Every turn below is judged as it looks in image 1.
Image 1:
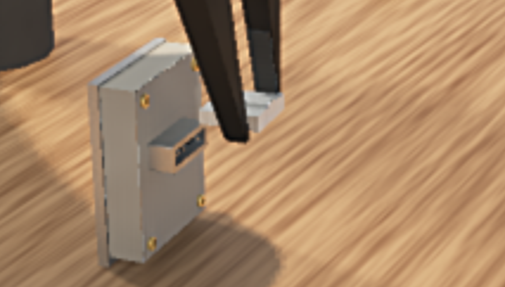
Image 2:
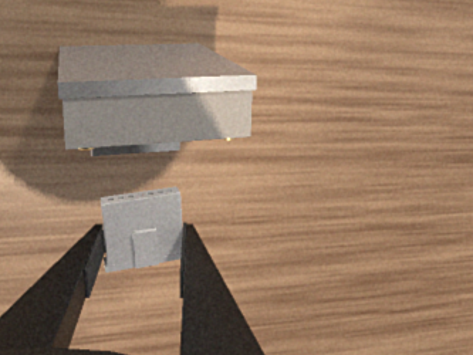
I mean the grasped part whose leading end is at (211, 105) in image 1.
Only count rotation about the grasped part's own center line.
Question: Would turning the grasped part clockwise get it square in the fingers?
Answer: No
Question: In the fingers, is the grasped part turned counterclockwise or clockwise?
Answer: Clockwise
